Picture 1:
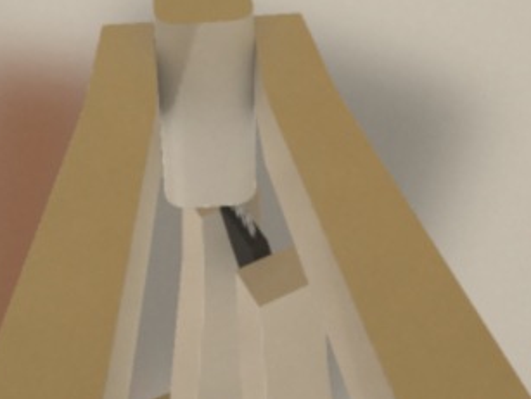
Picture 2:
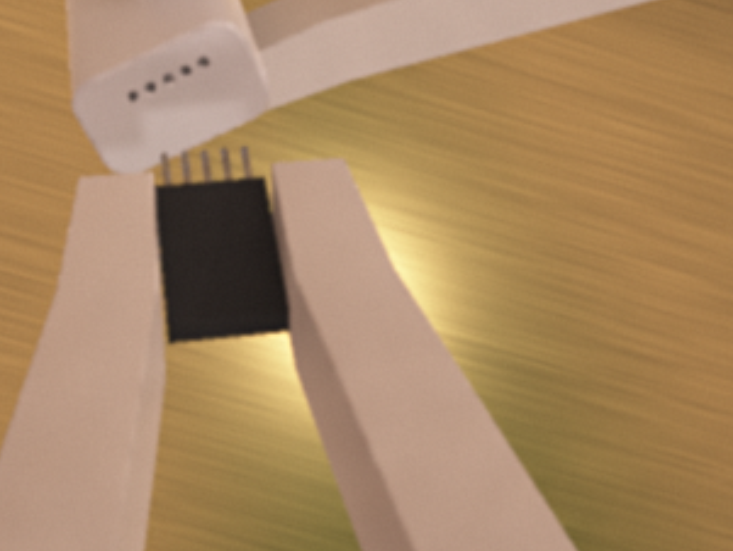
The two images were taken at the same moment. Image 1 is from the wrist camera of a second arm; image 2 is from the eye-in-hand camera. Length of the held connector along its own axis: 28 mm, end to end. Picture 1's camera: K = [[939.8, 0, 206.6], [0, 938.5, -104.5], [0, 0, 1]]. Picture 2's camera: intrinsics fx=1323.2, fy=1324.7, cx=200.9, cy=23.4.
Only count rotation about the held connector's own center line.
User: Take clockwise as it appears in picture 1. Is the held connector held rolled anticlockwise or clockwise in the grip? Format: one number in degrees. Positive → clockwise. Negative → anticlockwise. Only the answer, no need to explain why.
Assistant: -1
